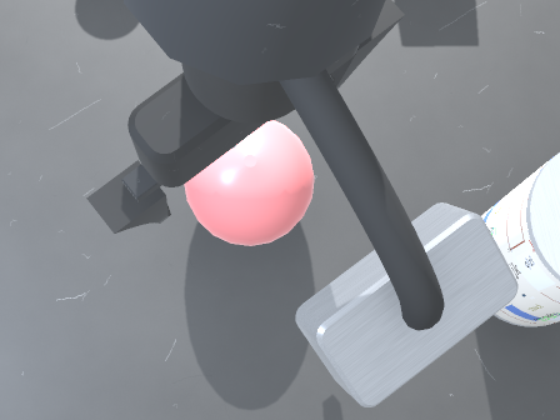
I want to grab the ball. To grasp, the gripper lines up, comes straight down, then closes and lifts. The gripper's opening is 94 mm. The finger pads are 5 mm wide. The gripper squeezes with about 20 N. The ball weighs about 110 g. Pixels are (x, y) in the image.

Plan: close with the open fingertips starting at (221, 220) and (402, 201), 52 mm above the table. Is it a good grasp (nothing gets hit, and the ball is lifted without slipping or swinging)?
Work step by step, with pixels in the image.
Way in: a finger hits the ball at (220, 215).
Answer: No
